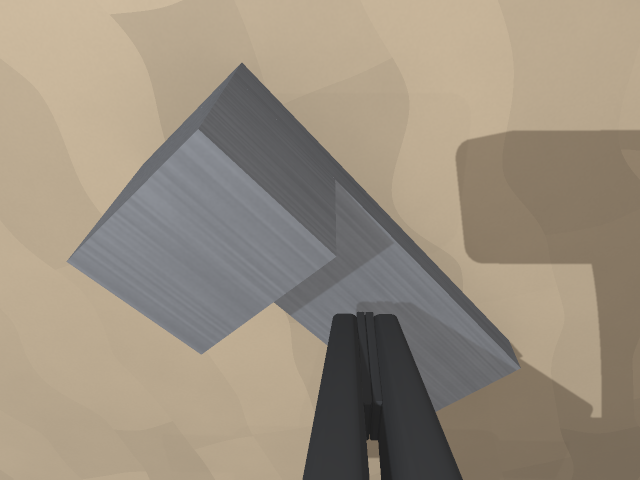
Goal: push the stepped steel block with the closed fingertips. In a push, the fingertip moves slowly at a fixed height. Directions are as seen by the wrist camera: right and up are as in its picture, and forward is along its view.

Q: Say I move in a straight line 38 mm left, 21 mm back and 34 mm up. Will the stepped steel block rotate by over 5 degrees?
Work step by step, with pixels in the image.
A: The push goes from [363, 329] to [200, 195].
In the image, it goes mostly left.
The center of mass is at [301, 253]. Projected to the push's height, it's at [298, 276].
The push's line passes through the center of mass.
Pushing left, through the center of mass, slides it with almost no turn.
Answer: No.
